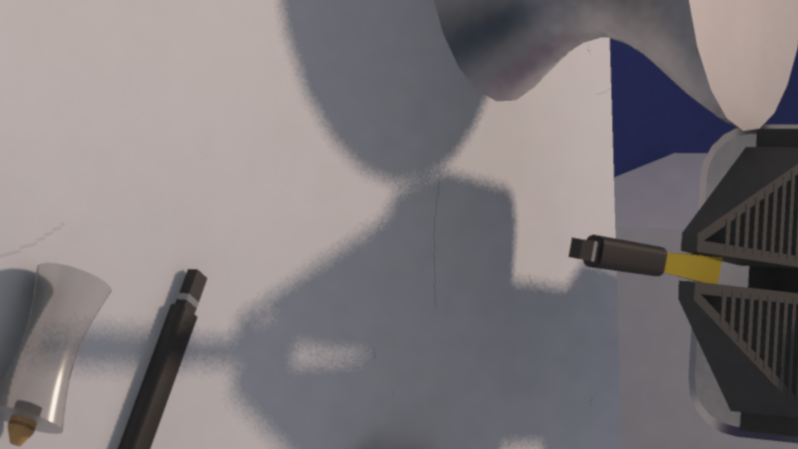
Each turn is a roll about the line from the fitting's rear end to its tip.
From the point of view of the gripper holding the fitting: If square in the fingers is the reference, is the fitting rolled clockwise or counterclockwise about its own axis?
counterclockwise
